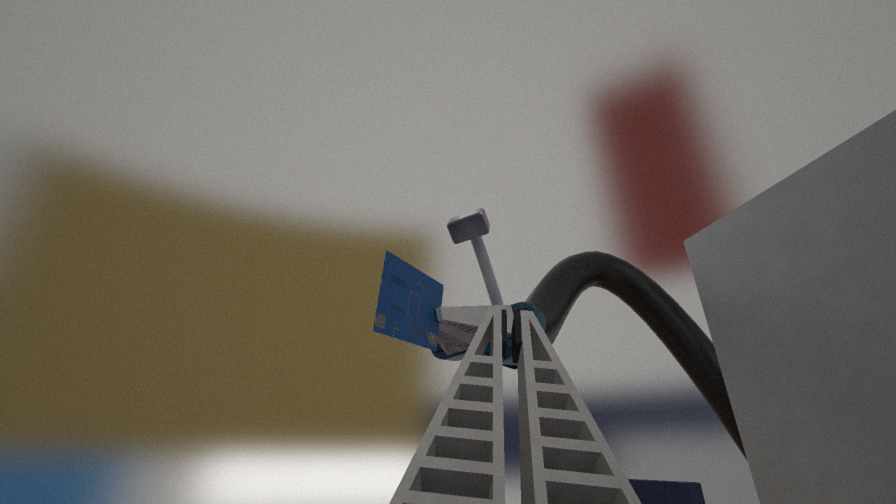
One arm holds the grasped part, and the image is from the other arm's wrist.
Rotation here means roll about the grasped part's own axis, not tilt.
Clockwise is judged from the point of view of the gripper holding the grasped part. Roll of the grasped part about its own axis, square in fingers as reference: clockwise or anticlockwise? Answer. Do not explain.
Anticlockwise
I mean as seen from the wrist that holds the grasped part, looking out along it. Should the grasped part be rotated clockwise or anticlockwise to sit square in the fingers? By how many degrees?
18.0° clockwise
